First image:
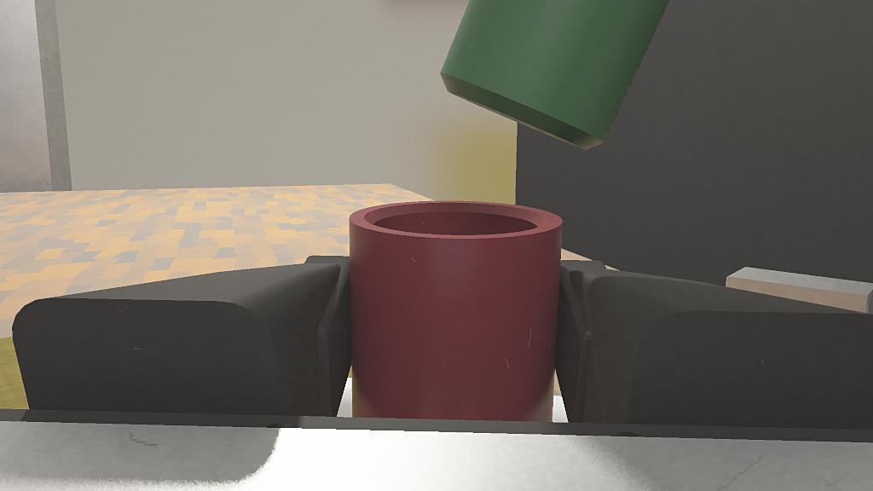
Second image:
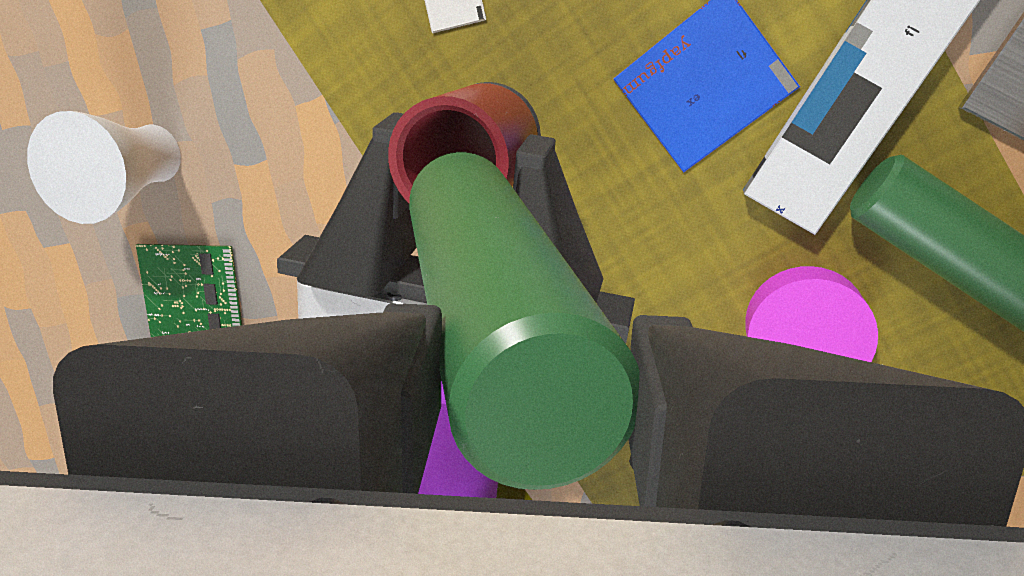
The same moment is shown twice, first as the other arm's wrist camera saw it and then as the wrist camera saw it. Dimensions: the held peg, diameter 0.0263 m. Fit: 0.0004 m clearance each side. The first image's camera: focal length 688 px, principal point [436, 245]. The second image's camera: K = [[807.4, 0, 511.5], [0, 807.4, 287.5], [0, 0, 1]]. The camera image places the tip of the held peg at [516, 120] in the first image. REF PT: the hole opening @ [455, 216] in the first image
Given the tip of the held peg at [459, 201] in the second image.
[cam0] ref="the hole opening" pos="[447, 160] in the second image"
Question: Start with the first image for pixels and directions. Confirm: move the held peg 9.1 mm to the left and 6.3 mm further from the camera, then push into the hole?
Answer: Not yet. Tilt the held peg's rear end 22 deg to the left and 2 deg nearer to the camera, pivoting on its tip. Then make that move, and slide it straight in.
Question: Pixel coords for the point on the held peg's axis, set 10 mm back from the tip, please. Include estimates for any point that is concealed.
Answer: [543, 56]
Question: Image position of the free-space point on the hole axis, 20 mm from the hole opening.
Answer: [457, 91]
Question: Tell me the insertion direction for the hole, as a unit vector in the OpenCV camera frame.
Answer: [-0.01, 0.98, 0.22]
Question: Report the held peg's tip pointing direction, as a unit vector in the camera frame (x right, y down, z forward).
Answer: [-0.38, 0.90, 0.19]
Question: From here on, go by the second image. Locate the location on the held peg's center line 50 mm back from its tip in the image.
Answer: [485, 261]
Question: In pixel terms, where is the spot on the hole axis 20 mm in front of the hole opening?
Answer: [424, 173]
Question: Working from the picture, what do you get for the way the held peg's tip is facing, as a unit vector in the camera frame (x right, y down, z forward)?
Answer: [-0.16, -0.34, 0.92]
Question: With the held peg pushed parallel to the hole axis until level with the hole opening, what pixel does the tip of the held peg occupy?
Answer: [475, 189]
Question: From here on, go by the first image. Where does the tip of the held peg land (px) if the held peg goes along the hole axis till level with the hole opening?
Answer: [512, 225]
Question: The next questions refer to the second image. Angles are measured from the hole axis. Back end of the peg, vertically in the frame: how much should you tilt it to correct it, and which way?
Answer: 2°, up
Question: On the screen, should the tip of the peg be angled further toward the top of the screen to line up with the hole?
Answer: No
